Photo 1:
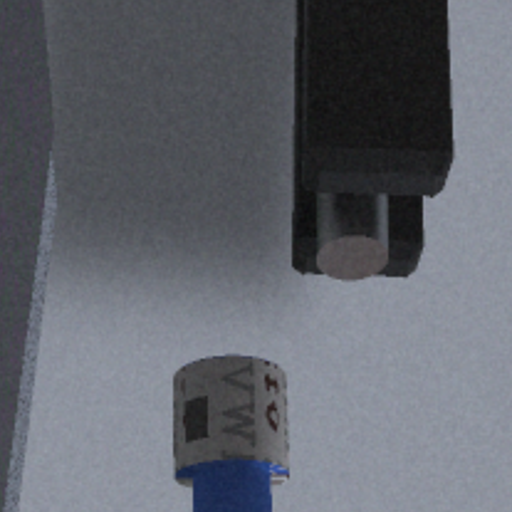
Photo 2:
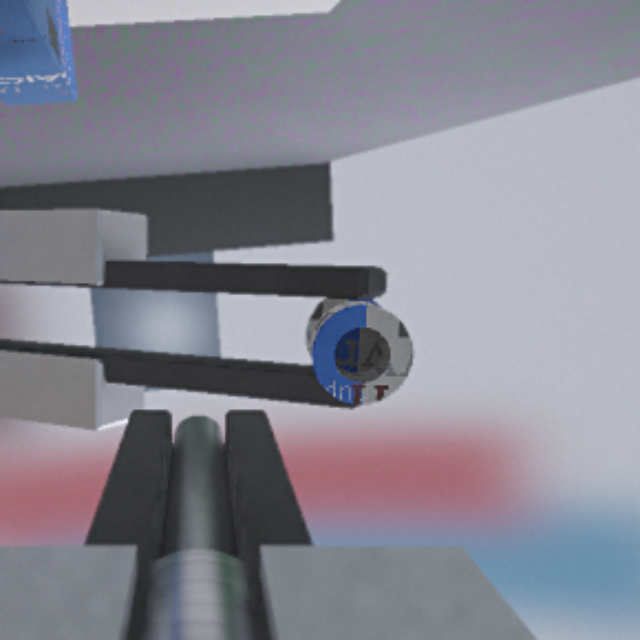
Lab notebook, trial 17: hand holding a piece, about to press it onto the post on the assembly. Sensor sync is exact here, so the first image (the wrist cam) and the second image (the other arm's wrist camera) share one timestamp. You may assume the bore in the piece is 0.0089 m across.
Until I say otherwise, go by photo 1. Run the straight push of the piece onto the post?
Not yet. Tilt the piece's rear end 2° left and 7° to the near side, pivoting on its leading end. Shift the piece 15.2 mm right and 25.4 mm to the near side. Then push it straight on.
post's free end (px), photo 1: (352, 259)
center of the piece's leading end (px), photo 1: (229, 378)
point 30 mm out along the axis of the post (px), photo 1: (353, 503)
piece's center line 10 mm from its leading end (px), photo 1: (231, 446)
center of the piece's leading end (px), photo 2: (362, 355)
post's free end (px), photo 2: (198, 439)
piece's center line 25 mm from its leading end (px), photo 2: (352, 341)
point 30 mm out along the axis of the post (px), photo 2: (198, 400)
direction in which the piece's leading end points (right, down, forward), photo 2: [-0.12, 0.16, -0.98]
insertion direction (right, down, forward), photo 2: [0.00, 0.21, -0.98]
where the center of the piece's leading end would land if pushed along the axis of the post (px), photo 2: (363, 356)
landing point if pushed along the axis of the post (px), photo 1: (230, 371)
